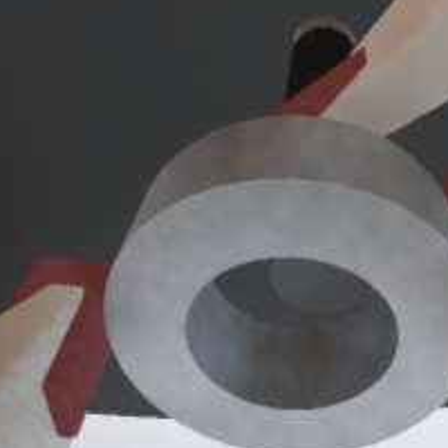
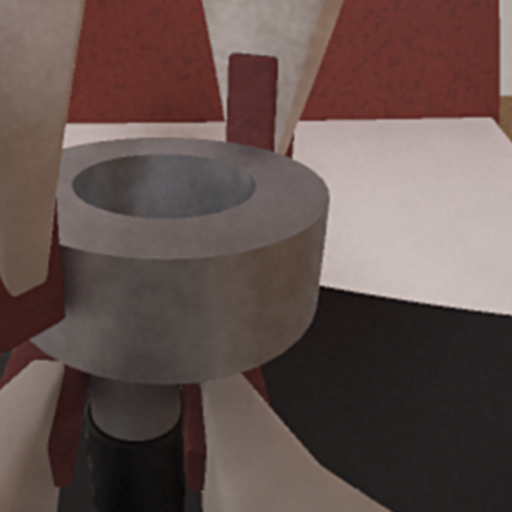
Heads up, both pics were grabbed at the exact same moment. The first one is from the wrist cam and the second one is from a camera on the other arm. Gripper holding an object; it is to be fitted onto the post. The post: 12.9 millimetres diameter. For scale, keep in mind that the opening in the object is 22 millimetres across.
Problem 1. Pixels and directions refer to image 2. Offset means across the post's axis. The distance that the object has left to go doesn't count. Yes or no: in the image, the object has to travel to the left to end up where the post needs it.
Yes
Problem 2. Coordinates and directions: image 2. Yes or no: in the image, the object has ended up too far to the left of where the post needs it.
No
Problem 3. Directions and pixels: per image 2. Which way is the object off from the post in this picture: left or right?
right
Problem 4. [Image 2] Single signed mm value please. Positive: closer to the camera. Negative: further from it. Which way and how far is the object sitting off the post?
-1
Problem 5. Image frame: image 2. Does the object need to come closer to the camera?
Yes.
